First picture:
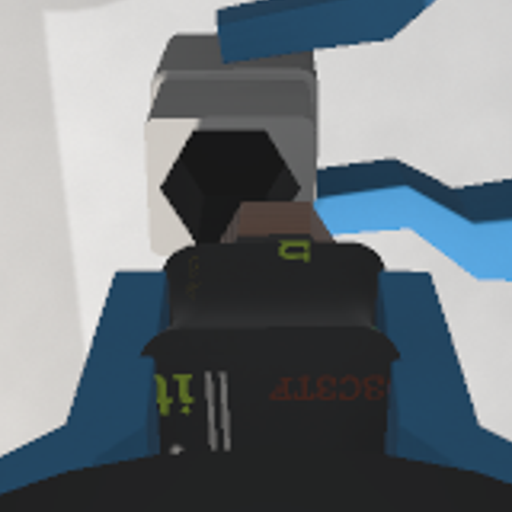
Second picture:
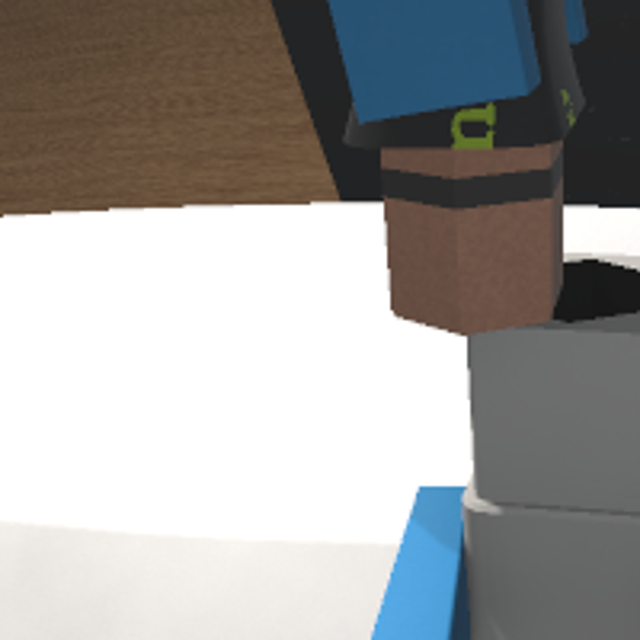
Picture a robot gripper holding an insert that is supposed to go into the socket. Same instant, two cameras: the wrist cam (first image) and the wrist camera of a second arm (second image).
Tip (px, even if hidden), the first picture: (277, 252)
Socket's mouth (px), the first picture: (230, 188)
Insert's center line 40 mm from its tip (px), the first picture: (271, 390)
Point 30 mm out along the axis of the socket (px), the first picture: (221, 274)
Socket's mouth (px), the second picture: (581, 288)
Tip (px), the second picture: (479, 303)
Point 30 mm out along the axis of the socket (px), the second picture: (580, 24)
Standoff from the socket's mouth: 0 mm
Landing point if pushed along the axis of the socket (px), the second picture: (479, 306)
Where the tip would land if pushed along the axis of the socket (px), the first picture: (277, 251)

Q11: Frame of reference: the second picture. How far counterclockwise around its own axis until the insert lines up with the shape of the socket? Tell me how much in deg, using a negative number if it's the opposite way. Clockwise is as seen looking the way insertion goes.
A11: -2

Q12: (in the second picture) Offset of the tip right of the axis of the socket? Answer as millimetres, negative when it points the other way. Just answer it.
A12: -11

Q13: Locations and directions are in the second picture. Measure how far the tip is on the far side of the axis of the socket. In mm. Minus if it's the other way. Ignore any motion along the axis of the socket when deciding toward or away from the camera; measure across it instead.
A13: -5

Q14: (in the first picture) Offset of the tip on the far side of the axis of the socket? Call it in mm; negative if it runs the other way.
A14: +10

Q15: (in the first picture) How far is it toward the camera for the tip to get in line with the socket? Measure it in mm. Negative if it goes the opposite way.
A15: +10
